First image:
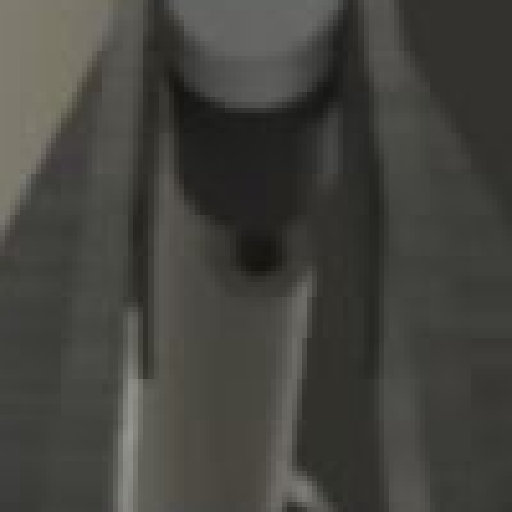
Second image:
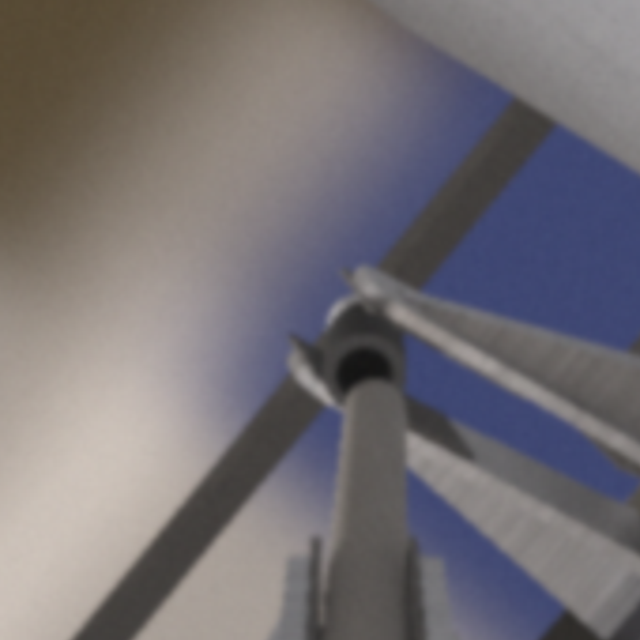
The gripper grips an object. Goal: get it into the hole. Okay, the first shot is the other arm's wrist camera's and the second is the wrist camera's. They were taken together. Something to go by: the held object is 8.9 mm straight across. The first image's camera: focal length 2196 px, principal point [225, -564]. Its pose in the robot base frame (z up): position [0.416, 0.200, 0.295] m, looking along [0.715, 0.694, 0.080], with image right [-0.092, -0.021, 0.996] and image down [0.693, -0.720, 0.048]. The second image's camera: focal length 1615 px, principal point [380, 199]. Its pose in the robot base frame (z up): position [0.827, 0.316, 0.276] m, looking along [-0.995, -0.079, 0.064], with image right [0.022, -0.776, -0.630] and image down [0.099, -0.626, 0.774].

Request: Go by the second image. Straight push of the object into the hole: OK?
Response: No. Swing the object's back end 3° further from the camera, pivoting on its leading end. Shift the object 1.6 mm to the left and 1.8 mm nearer to the camera. Then slide it straight in.

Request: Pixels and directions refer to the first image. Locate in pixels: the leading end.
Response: [259, 249]

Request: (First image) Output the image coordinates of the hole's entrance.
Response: [253, 156]

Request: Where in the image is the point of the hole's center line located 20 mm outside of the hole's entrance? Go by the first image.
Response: [254, 276]

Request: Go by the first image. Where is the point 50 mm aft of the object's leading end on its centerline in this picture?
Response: [241, 472]

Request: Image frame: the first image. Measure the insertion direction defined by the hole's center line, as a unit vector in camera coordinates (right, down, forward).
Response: [-0.01, -0.74, -0.68]

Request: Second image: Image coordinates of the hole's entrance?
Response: [364, 374]

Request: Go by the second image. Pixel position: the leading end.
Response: [375, 409]

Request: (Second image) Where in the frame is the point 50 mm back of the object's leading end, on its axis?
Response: [369, 532]

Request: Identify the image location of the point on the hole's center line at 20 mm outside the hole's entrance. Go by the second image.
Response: [364, 420]

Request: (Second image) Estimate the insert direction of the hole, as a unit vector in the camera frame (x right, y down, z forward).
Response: [0.00, -0.22, 0.98]

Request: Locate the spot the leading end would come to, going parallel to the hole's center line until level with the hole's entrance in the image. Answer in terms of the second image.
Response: [375, 385]

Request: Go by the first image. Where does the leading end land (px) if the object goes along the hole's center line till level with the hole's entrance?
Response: [259, 184]
